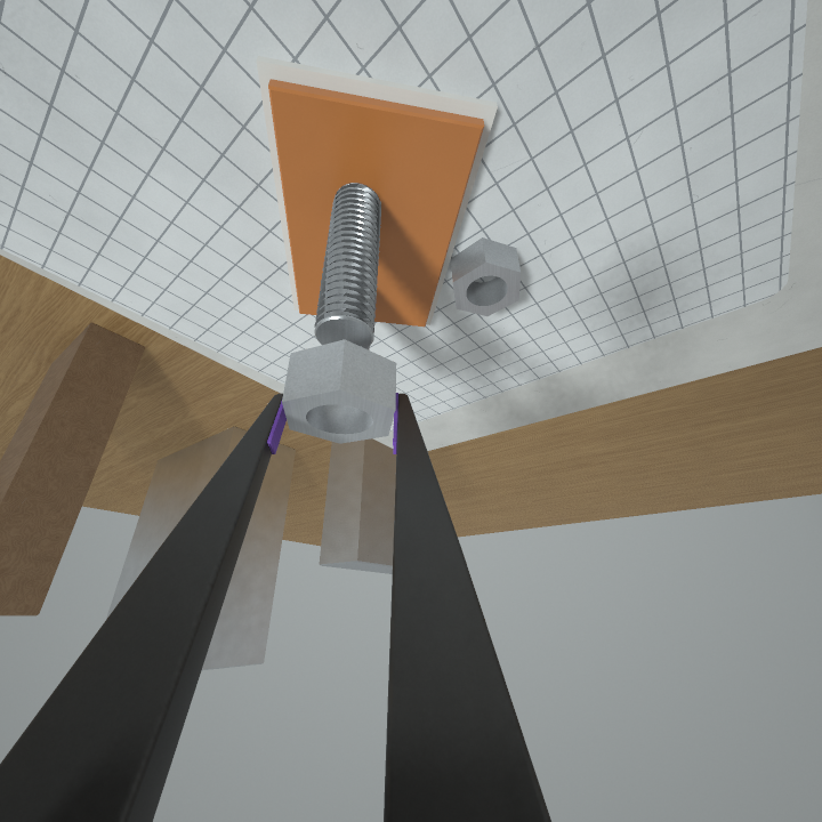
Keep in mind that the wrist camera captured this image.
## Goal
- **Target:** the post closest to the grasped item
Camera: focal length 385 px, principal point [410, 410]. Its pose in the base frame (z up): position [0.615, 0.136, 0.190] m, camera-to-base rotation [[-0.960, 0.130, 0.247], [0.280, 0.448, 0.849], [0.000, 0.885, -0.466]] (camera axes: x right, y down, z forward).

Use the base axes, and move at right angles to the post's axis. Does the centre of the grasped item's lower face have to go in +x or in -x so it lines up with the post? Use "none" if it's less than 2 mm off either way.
none

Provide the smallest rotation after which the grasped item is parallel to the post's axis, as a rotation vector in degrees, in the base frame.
[0, 0, 0]

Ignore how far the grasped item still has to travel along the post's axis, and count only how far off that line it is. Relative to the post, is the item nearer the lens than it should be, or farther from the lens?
Farther

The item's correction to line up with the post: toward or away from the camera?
Toward

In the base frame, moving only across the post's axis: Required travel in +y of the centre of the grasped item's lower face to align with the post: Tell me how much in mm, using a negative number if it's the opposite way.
-5.8
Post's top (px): [344, 337]
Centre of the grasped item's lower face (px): [344, 373]
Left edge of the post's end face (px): [316, 333]
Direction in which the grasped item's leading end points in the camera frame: [0.00, -0.88, 0.47]
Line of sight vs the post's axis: 52°
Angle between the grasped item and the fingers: 18°

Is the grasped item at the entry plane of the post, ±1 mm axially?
No
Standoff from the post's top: 13.3 mm
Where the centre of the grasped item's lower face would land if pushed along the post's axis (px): [347, 346]
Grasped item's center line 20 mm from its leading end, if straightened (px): [340, 419]
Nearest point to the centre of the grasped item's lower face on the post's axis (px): [341, 365]
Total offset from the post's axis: 6.0 mm
